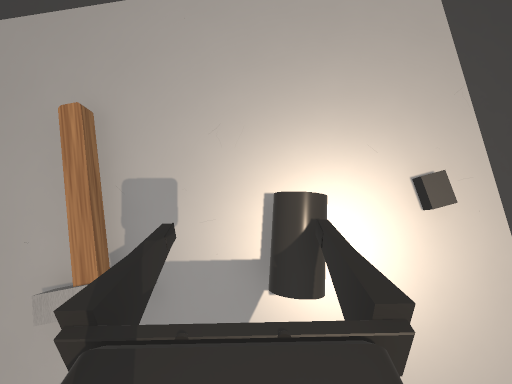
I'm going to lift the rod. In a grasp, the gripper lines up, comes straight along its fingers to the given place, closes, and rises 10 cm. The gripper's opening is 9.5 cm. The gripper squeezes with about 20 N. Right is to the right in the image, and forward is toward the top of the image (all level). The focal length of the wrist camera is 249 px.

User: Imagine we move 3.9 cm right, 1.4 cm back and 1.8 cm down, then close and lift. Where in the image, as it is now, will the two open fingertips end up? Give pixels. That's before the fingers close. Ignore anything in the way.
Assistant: (235, 248) and (364, 245)

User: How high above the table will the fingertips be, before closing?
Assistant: 2.7 cm

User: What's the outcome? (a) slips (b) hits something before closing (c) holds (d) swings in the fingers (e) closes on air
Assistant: c
